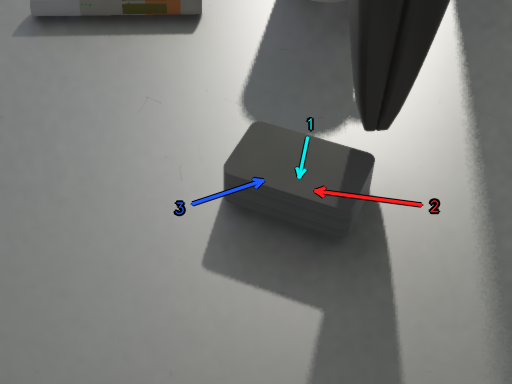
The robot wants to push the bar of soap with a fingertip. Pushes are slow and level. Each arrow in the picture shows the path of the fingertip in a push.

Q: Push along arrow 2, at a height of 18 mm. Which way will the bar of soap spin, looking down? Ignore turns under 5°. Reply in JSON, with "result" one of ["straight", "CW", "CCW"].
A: {"result": "CW"}
